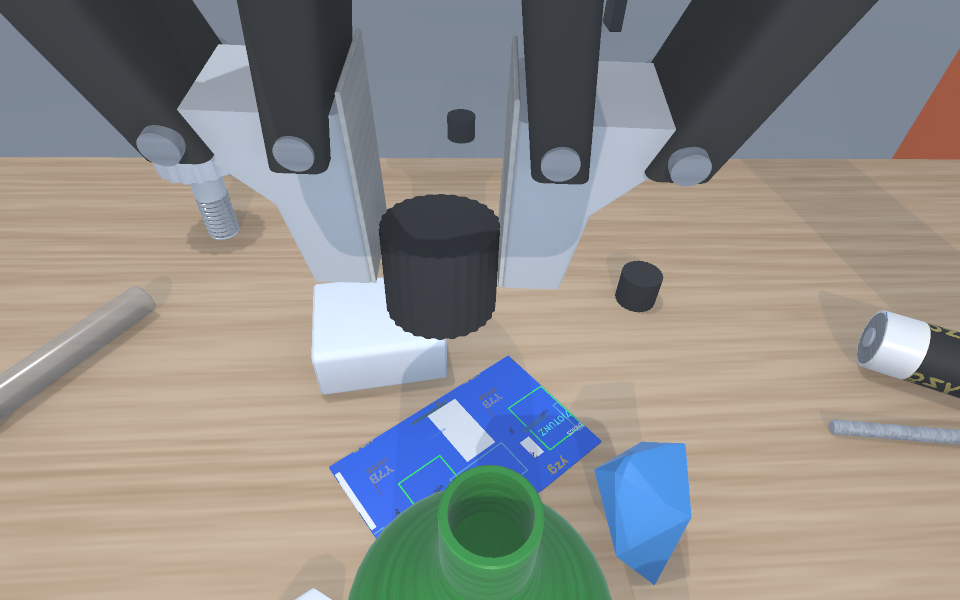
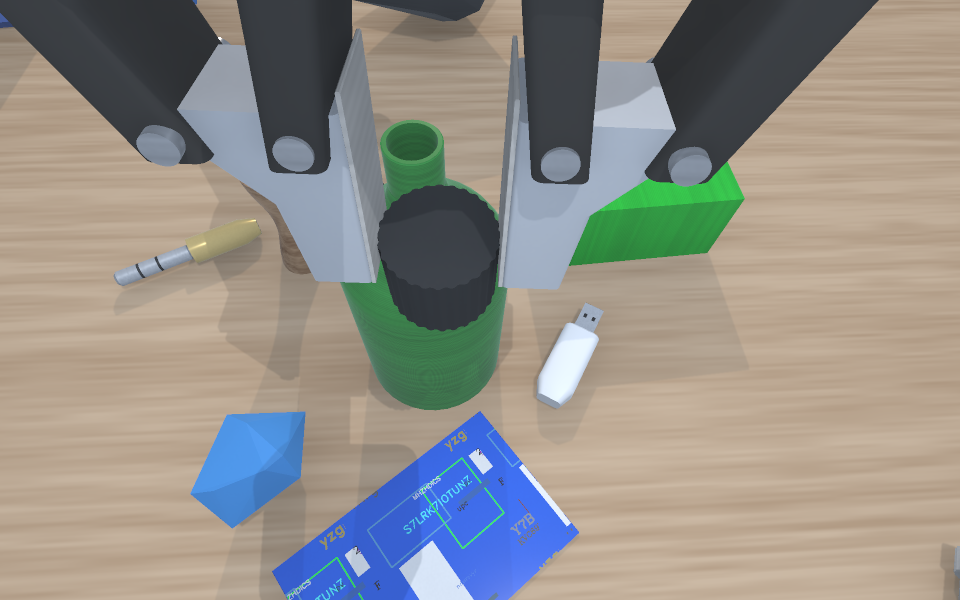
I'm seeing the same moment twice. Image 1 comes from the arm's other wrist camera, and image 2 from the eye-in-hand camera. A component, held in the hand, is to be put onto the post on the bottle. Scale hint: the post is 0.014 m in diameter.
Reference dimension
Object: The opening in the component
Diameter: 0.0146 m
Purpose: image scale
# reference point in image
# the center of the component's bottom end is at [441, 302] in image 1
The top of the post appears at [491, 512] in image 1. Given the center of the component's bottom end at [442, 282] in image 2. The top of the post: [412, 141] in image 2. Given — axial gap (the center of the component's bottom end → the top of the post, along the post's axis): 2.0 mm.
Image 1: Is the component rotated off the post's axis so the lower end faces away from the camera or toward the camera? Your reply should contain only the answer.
toward

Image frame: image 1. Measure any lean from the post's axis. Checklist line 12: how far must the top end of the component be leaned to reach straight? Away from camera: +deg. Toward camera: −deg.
-4°

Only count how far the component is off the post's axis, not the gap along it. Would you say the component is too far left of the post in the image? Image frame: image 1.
Yes

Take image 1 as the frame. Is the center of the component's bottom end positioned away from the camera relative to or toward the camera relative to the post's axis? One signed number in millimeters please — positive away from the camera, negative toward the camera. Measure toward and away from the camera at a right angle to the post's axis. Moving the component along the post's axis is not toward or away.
37

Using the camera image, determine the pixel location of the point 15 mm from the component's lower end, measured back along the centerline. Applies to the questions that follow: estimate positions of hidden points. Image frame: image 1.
[440, 230]

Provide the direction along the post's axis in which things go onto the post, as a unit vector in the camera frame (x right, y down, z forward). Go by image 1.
[-0.04, 0.72, 0.69]

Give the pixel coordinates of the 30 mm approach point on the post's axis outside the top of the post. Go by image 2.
[397, 10]

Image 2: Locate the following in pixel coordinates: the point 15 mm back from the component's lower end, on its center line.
[439, 238]

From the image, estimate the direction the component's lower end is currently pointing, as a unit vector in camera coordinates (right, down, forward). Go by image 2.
[-0.03, 0.43, 0.90]

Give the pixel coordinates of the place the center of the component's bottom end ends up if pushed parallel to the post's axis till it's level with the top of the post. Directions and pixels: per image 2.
[443, 288]

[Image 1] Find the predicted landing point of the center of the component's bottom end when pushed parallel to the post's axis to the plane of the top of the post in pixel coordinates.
[441, 310]

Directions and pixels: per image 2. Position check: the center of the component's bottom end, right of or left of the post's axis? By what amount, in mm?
right, 3 mm

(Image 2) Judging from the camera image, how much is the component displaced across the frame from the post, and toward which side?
3 mm toward the right

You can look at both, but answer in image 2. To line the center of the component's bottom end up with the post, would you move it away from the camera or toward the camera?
away
